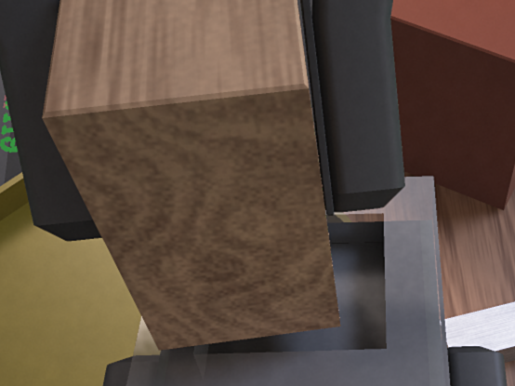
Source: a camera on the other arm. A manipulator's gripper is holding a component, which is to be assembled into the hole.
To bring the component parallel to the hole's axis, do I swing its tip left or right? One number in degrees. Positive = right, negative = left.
-1
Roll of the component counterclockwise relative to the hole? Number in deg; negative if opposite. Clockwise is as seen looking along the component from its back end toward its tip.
7
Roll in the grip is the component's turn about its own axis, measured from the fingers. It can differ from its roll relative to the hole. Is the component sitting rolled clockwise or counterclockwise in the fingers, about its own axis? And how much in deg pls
0°
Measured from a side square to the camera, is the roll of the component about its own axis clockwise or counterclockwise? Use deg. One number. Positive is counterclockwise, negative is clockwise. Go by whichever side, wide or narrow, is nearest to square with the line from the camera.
-10
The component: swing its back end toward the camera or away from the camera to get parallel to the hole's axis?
Away
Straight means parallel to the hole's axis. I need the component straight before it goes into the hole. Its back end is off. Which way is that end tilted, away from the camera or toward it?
Toward the camera.
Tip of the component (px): (247, 269)
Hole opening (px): (295, 278)
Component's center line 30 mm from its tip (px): (184, 47)
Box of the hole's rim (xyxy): [193, 213, 386, 354]
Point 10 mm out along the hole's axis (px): (284, 217)
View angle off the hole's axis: 42°
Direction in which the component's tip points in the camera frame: [0.02, 0.55, 0.83]
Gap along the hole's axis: 2 mm
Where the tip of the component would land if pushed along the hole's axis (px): (249, 280)
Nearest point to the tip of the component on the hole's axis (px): (293, 267)
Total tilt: 3°
